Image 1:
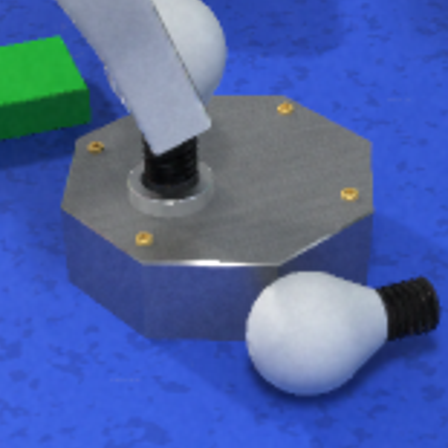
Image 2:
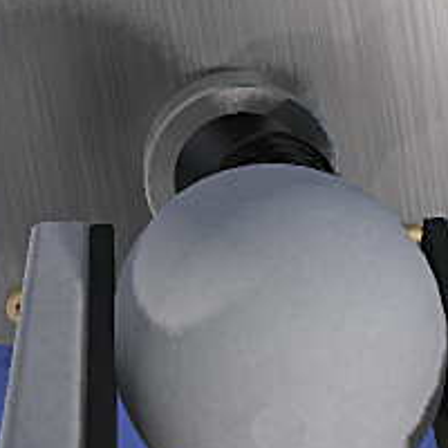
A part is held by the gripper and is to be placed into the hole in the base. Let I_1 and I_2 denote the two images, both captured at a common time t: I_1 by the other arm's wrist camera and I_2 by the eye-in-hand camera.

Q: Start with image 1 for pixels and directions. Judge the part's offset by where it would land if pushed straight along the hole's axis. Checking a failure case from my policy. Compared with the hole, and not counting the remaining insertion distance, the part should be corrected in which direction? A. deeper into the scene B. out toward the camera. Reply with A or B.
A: A
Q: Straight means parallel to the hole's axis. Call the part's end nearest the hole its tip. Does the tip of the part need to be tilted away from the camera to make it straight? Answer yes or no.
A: yes
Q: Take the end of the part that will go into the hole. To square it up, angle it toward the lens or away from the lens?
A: Away from the lens
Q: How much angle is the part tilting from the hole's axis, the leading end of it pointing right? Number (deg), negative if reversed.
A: 1
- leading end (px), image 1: [171, 175]
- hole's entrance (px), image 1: [170, 177]
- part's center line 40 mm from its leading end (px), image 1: [162, 18]
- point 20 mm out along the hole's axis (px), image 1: [167, 106]
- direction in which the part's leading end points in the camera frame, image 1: [0.08, 0.75, 0.66]
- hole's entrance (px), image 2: [243, 179]
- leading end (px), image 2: [275, 188]
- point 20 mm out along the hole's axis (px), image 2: [259, 260]
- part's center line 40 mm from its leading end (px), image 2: [277, 388]
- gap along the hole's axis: 2.6 mm
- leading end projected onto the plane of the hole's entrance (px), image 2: [273, 178]
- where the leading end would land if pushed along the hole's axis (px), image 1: [172, 184]
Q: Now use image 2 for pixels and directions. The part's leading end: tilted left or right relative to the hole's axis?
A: right
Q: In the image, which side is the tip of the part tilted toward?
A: Right
